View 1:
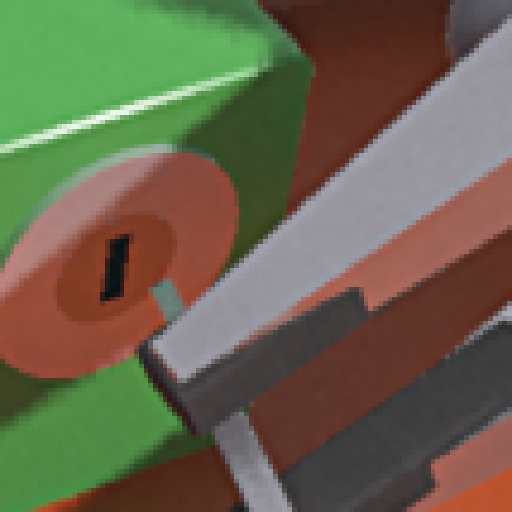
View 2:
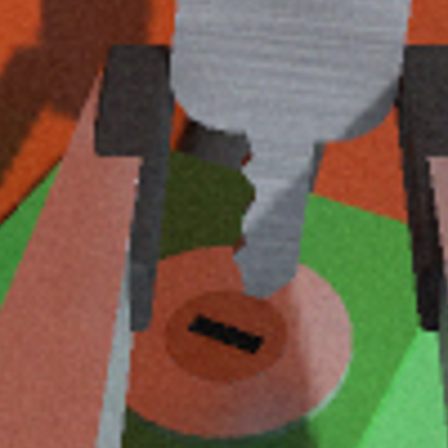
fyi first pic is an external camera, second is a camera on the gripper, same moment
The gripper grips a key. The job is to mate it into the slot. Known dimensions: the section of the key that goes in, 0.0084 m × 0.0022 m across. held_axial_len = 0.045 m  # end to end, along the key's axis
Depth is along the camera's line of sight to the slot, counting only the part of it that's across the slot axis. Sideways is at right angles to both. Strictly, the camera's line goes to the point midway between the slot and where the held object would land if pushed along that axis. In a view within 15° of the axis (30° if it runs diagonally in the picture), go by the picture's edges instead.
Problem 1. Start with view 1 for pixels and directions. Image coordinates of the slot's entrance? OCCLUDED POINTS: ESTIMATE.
(115, 268)
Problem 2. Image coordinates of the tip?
(164, 290)
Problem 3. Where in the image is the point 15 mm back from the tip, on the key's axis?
(214, 391)
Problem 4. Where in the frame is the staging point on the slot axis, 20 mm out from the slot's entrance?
(219, 394)
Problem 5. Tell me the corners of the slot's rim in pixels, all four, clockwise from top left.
(108, 239), (131, 232), (122, 296), (99, 303)
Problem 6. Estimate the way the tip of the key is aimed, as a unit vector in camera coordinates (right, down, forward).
[-0.26, -0.68, 0.68]
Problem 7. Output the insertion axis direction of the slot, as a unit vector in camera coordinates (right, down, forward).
[-0.47, -0.65, 0.60]
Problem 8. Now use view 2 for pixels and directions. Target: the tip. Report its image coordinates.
(256, 291)
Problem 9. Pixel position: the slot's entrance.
(225, 334)
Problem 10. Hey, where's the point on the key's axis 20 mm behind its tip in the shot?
(276, 130)
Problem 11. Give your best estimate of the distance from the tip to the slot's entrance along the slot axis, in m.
0.008
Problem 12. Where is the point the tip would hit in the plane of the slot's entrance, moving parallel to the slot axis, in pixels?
(256, 346)
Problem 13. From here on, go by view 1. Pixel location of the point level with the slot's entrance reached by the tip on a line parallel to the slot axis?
(121, 238)
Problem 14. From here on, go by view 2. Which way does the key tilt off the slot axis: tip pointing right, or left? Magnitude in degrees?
7 degrees left
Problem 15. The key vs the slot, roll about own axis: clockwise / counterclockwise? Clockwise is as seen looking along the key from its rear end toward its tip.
counterclockwise
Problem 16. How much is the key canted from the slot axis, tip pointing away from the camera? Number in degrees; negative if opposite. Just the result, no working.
-11
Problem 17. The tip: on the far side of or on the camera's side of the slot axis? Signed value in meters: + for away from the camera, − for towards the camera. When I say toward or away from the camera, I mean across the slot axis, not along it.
-0.002
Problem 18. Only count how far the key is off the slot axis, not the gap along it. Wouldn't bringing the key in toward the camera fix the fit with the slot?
No
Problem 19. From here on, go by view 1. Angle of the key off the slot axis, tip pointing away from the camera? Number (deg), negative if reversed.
+8
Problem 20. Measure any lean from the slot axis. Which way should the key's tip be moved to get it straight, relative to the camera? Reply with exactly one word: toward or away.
toward
